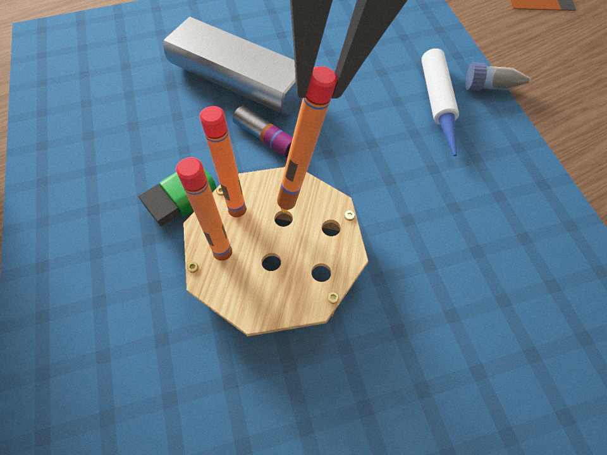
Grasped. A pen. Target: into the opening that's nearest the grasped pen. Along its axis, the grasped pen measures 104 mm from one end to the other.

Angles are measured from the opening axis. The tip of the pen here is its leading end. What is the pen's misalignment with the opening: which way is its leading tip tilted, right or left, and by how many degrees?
Left, 11 degrees
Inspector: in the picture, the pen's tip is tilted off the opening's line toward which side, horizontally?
Left
